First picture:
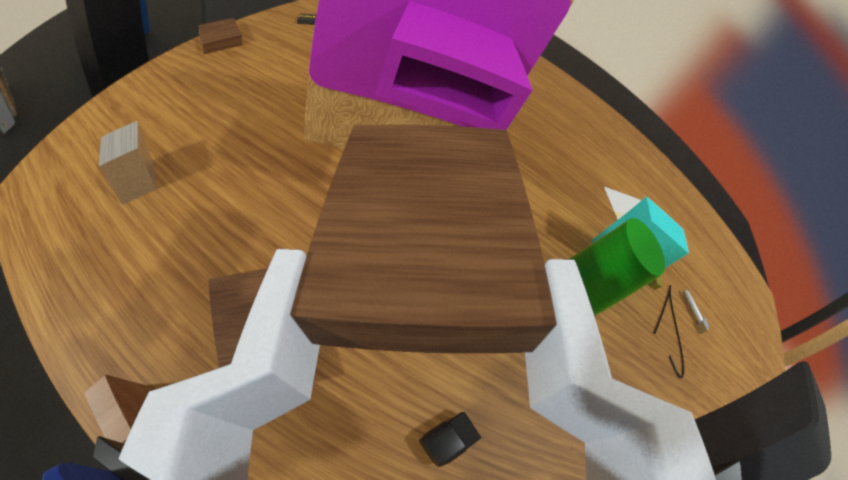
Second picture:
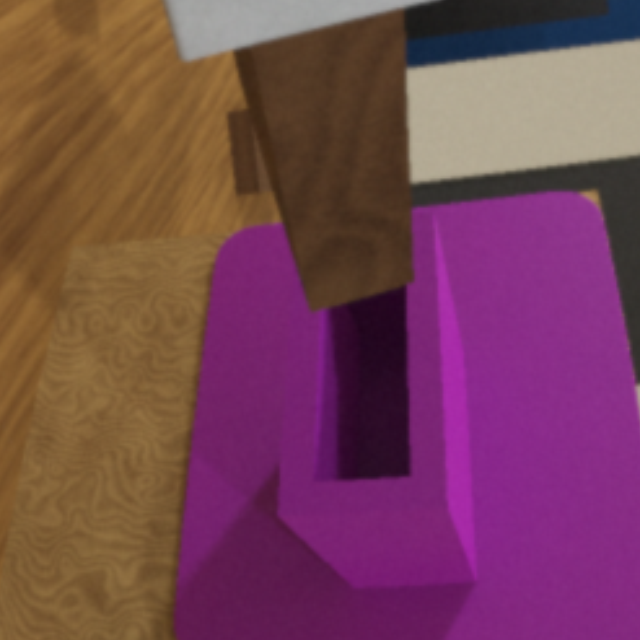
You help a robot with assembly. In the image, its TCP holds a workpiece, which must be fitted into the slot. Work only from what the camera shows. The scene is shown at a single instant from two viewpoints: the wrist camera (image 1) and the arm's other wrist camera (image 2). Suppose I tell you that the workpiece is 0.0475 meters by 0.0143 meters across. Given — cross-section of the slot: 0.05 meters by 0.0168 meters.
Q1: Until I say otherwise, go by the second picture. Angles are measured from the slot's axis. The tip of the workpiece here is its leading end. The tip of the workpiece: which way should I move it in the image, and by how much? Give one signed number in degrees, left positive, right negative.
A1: -7°
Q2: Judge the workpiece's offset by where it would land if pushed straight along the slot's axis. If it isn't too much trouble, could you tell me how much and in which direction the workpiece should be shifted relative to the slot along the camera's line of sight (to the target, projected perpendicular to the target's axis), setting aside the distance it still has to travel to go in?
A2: 7.4 mm toward the camera
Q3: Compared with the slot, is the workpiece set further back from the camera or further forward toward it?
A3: Further back
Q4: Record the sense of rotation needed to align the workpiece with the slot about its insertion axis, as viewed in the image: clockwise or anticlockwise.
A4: clockwise
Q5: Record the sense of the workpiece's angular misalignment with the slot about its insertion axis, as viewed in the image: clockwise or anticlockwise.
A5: anticlockwise
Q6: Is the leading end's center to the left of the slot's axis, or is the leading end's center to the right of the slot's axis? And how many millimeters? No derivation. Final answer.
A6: Right, 3.9 mm
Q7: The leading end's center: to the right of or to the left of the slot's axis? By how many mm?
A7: Right, 3.9 mm
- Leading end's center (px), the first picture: [429, 144]
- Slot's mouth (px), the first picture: [453, 89]
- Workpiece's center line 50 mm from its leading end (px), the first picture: [425, 277]
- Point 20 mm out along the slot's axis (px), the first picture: [452, 115]
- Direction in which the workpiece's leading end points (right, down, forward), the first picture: [0.03, -0.77, 0.64]
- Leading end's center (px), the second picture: [315, 169]
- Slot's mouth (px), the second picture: [362, 351]
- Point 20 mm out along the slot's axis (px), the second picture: [338, 295]
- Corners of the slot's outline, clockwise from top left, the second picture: [323, 246], [405, 237], [410, 476], [313, 481]
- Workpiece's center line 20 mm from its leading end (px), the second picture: [299, 70]
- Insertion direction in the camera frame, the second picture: [0.18, 0.67, 0.72]
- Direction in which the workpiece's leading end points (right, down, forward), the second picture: [0.05, 0.68, 0.73]
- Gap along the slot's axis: 42.4 mm
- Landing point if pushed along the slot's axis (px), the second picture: [369, 313]
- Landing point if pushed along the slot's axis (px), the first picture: [435, 81]
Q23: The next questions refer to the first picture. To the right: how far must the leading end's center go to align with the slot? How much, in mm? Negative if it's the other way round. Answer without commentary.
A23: 7.5
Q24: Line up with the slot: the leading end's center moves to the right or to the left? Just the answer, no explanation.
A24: Right
